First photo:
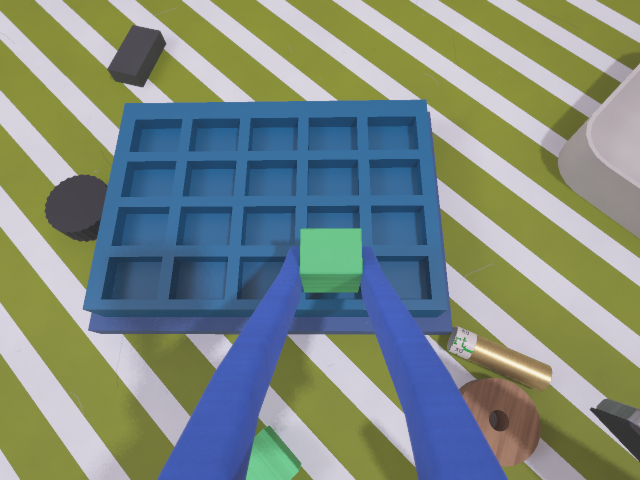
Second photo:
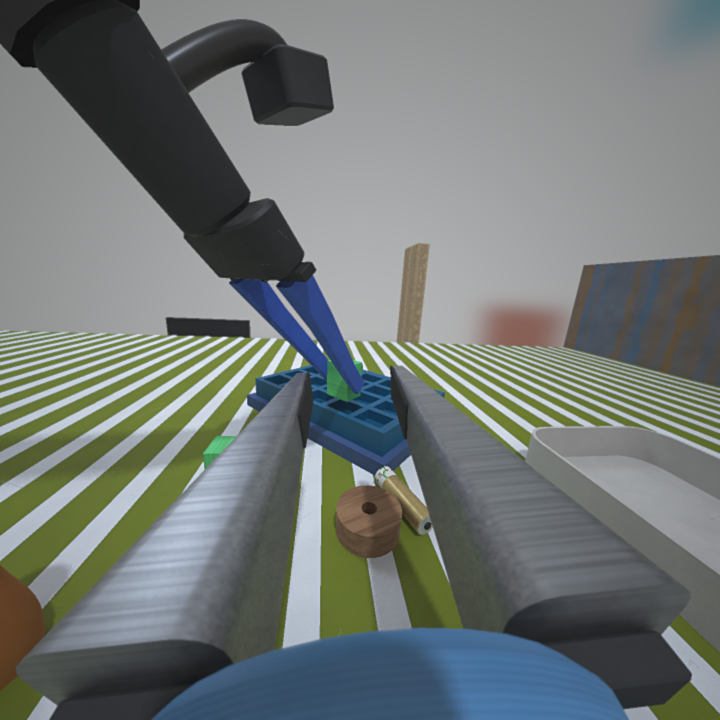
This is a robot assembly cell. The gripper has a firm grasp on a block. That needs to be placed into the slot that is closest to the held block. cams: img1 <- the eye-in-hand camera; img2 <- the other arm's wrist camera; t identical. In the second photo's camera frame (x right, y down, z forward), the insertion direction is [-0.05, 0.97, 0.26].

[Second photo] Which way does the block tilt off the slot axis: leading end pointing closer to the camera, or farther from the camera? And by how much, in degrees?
0 degrees
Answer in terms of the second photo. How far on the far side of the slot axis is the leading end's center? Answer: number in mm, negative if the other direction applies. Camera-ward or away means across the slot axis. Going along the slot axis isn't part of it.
0.3
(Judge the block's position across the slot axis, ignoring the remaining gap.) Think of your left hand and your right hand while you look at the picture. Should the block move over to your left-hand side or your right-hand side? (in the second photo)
It should move over to the right-hand side.
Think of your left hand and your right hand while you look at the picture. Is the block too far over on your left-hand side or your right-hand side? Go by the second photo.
It's too far over on the left-hand side.
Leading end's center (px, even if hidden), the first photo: (331, 272)
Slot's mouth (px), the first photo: (333, 277)
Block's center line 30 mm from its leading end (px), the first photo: (331, 252)
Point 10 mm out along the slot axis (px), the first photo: (333, 271)
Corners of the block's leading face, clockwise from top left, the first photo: (306, 254), (356, 254), (356, 291), (305, 291)
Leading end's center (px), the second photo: (343, 395)
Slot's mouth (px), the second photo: (344, 406)
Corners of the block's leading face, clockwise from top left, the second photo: (327, 394), (340, 389), (359, 396), (346, 401)
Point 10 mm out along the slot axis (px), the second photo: (345, 396)
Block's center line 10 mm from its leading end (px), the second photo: (344, 385)
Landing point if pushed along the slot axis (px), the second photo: (343, 406)
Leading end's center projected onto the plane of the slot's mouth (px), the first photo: (331, 278)
